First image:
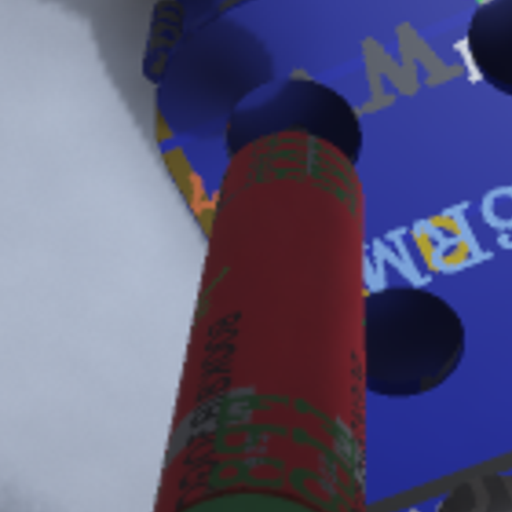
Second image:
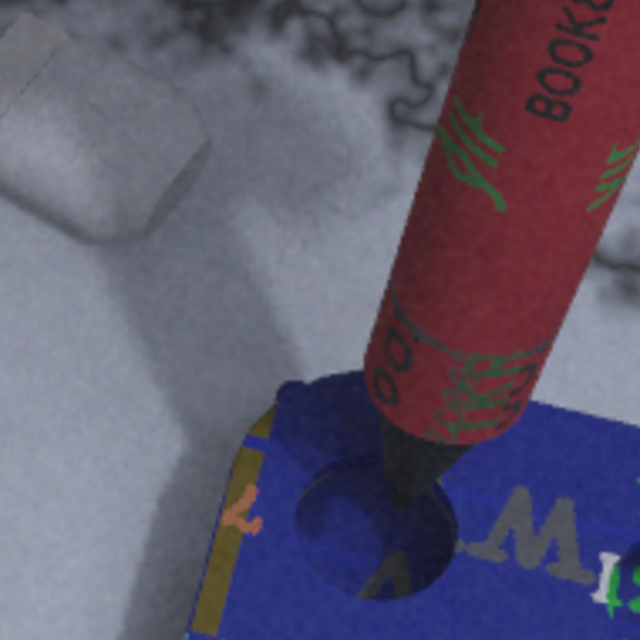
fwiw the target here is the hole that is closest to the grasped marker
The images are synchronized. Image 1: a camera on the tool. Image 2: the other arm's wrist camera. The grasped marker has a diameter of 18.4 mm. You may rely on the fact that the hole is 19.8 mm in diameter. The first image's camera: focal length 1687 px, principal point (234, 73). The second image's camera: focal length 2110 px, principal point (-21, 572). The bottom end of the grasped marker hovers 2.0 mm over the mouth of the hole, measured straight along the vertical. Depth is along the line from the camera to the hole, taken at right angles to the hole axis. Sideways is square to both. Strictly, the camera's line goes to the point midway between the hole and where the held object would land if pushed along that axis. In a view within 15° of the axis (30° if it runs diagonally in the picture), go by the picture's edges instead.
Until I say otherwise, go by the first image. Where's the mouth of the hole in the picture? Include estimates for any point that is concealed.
(293, 140)
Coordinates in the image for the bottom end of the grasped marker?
(297, 128)
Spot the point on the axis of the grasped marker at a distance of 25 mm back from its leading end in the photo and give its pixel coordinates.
(291, 194)
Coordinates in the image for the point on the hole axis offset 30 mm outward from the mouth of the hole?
(294, 245)
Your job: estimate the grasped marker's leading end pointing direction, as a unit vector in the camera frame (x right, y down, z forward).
[0.07, -0.31, 0.95]
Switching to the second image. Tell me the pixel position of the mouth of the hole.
(376, 525)
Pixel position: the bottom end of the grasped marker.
(397, 505)
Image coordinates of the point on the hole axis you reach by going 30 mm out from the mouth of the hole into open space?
(419, 406)
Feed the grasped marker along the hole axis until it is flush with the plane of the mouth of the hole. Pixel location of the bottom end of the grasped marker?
(395, 512)
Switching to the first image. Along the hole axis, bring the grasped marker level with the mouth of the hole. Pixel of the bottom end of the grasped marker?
(297, 122)
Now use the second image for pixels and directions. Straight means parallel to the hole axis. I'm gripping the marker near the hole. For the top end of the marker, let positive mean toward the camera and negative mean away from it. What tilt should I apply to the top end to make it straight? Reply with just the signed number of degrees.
7
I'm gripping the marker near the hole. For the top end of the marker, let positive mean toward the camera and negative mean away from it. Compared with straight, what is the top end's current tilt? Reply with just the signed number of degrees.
-7
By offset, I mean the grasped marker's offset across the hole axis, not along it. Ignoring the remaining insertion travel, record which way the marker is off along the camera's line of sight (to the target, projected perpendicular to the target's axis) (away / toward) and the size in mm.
Away, 2.6 mm
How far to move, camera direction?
2.6 mm toward the camera.
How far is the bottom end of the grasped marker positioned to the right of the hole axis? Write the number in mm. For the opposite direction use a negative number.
1.6
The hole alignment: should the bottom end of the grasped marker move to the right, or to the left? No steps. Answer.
left
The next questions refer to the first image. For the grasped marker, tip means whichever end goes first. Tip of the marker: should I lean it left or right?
Left.
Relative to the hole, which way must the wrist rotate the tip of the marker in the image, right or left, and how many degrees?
Left, 2 degrees
